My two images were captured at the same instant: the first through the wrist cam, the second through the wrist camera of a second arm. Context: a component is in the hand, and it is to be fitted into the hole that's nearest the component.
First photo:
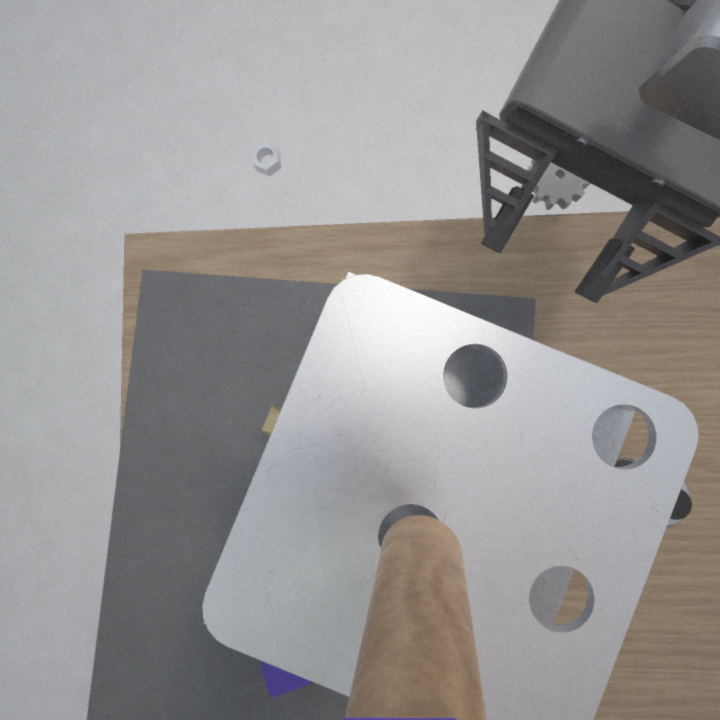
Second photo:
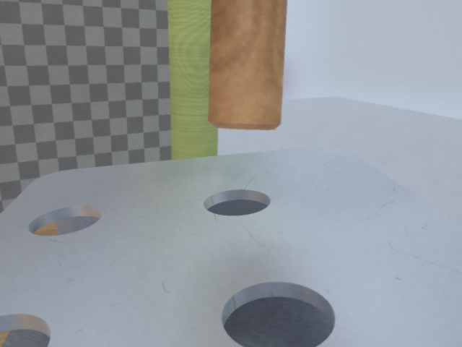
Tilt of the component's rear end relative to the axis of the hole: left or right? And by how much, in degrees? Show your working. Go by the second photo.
Tip at (244, 128)
30 mm back along its center line: (247, 41)
If it were straight, that would be at (239, 39)
The difference has a component of 8.3 px right
At about 2.95 px/mm, that's 8.3 / 2.95 = 2.8 mm
Its rear end leans asin(2.8 / 30) = 5° that way, so its tip points left
Answer: 5 degrees right
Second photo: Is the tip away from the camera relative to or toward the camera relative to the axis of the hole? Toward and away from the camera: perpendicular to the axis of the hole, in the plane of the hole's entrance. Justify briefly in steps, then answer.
The second photo: tip at (244, 128), hole at (237, 201)
The first photo: tip at (421, 550), hole at (410, 537)
Let g be the gap along the axis, d the offset away from the second photo's camera, and s the offset to the right in the second photo
s ≈ 4.2 mm
In the second photo it looks 25.9 mm out along the axis: 0.92 g + 0.39 d - 0.01 s = 25.9
In the first photo it looks 1.9 mm across the axis (right is positive): -0.74 d - 0.67 s = 1.9
Solving: g = 30.9 mm, d = -6.4 mm
Answer: toward
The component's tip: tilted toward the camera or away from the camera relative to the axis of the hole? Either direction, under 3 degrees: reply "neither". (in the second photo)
toward
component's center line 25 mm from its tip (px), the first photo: (419, 599)
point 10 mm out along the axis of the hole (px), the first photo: (414, 547)
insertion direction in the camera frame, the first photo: [-0.01, 0.03, 1.00]
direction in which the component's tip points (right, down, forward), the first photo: [0.16, -0.08, 0.98]
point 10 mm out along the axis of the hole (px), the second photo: (235, 177)
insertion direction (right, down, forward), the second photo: [0.06, 0.94, 0.32]
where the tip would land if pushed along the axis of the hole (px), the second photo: (248, 207)
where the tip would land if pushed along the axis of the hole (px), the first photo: (409, 518)
